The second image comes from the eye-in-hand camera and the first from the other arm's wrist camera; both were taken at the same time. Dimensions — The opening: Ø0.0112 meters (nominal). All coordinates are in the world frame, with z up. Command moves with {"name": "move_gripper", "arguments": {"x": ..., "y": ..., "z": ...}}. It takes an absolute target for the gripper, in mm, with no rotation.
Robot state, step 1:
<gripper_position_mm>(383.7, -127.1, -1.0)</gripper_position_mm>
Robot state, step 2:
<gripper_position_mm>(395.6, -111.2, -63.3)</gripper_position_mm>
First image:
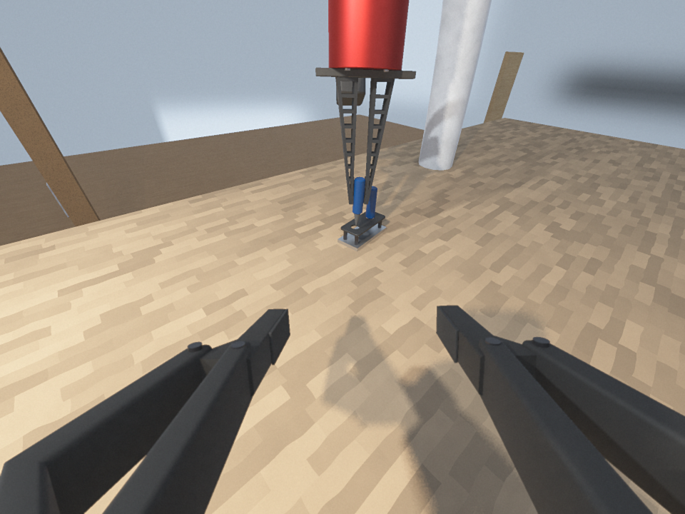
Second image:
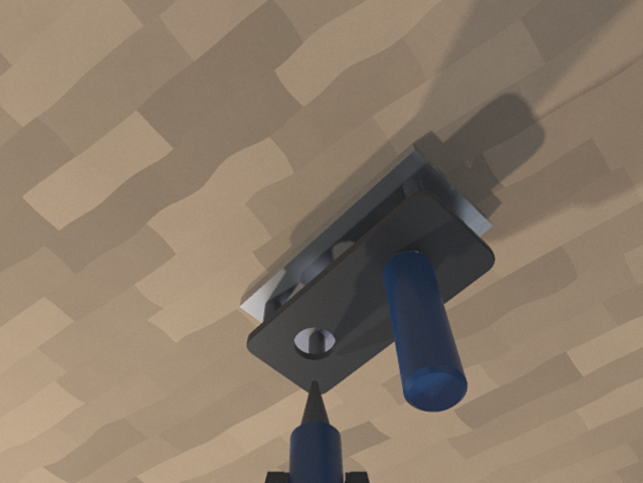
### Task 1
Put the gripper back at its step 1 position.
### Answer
{"name": "move_gripper", "arguments": {"x": 383.7, "y": -127.1, "z": -1.0}}
